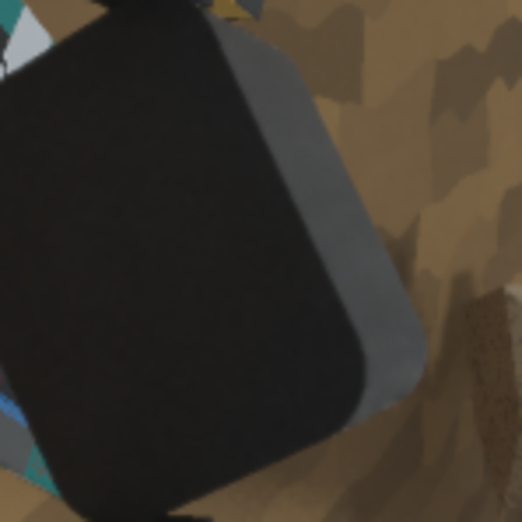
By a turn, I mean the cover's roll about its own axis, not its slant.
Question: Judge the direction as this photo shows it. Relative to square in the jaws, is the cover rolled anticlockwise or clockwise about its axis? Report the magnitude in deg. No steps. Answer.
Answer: Anticlockwise, 26 deg
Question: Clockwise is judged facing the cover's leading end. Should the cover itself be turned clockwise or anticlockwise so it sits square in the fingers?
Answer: Anticlockwise
